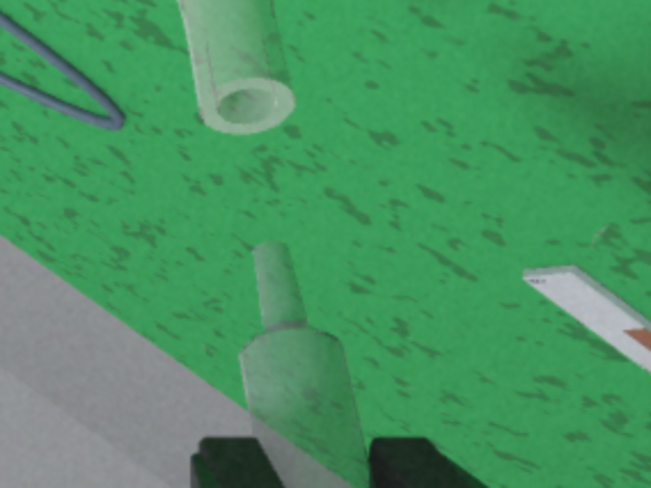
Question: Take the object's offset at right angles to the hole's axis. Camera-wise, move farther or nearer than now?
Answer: Nearer
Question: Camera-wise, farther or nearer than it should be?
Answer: Farther
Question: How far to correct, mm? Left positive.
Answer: -0.6 mm
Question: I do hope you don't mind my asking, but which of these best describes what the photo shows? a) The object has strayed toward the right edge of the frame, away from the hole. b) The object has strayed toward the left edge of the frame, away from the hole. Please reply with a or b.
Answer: b
